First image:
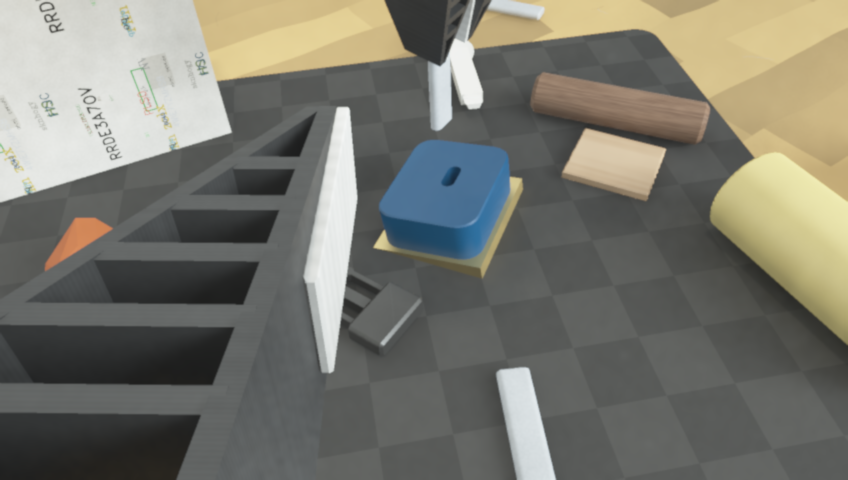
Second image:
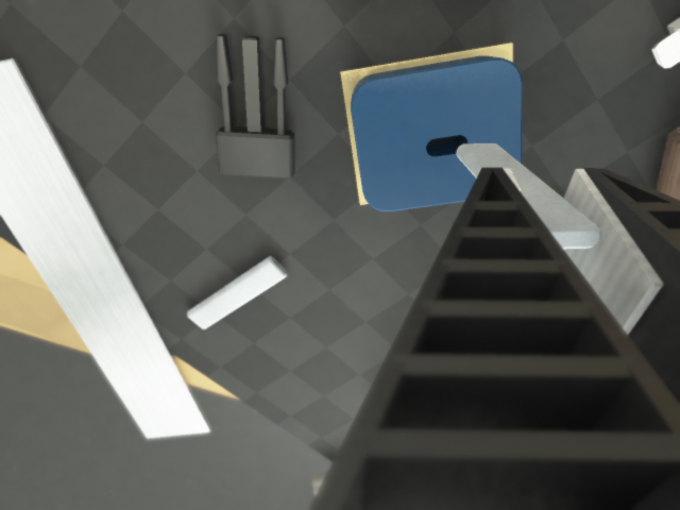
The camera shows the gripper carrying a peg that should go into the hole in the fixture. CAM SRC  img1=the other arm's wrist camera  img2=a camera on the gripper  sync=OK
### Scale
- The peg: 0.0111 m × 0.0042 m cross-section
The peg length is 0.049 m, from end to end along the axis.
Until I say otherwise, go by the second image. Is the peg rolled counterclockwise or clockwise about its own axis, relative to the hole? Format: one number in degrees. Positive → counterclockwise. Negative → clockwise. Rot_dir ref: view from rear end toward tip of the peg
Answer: -9

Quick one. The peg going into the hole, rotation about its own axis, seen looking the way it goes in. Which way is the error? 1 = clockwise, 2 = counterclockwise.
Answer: 1

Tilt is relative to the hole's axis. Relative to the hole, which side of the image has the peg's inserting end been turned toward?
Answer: Left

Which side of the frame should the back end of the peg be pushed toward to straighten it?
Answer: Left

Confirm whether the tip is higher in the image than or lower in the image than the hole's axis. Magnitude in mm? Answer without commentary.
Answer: Higher, 3.3 mm

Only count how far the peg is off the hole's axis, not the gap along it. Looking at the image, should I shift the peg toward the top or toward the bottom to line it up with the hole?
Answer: Shift it toward the bottom of the image.

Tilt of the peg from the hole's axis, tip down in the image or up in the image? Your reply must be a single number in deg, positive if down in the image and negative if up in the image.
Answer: -4
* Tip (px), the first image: (441, 124)
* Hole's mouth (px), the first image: (451, 176)
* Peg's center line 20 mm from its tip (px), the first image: (439, 76)
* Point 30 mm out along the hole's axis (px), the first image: (441, 111)
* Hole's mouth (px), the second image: (447, 146)
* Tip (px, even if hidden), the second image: (477, 150)
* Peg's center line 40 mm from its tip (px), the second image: (546, 217)
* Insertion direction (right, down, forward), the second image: [0.04, -0.43, 0.90]
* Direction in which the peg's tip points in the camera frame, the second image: [-0.04, -0.49, 0.87]
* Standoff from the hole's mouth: 21.3 mm
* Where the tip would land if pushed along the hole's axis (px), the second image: (460, 134)
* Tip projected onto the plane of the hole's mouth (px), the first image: (448, 168)
